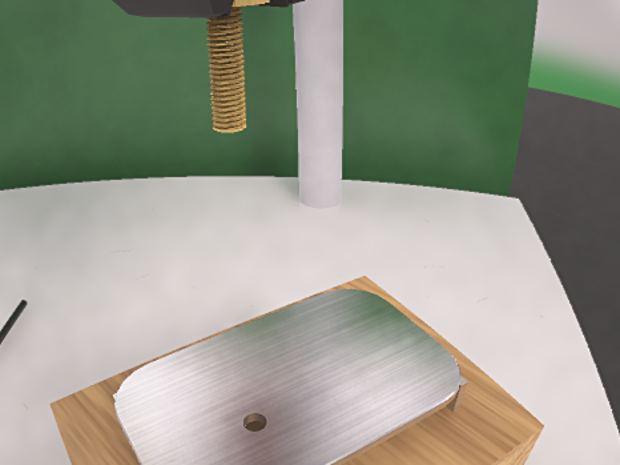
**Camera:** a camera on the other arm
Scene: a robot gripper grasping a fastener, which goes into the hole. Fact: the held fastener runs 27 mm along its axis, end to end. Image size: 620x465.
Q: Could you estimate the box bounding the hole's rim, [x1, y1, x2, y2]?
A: [242, 413, 266, 431]
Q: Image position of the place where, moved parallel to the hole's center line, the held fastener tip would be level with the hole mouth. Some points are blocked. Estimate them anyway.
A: [256, 429]
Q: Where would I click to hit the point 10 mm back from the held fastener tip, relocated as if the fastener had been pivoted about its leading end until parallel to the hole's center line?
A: [224, 73]
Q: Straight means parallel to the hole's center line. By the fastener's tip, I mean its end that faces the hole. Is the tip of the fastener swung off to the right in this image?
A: No.
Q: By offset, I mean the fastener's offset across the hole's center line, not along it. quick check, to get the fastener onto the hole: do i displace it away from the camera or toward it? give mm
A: away from the camera, 2.7 mm
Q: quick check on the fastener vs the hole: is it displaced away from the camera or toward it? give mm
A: toward the camera, 2.7 mm
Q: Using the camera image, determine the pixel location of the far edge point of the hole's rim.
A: [254, 413]
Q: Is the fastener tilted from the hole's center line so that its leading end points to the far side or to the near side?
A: Far side
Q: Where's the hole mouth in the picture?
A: [254, 422]
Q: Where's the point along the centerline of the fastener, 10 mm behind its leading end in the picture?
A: [226, 73]
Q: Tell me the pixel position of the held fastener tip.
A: [229, 127]
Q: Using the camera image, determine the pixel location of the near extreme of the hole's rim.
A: [255, 431]
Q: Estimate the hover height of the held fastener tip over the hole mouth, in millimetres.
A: 80.9
